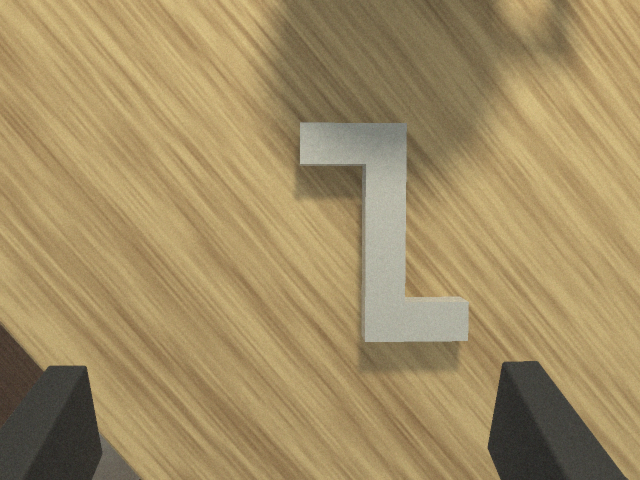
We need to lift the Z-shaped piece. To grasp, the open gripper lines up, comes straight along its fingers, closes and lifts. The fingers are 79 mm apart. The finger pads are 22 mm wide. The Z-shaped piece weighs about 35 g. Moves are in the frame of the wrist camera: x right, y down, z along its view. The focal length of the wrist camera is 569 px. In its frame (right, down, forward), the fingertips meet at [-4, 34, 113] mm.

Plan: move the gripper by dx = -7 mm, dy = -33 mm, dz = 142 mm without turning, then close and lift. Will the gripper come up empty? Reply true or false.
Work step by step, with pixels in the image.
Open fingertips: [206, 241] and [382, 240]
Their height above the table: 9 mm
Way in: a finger hits the Z-shaped piece at [385, 272].
Answer: true
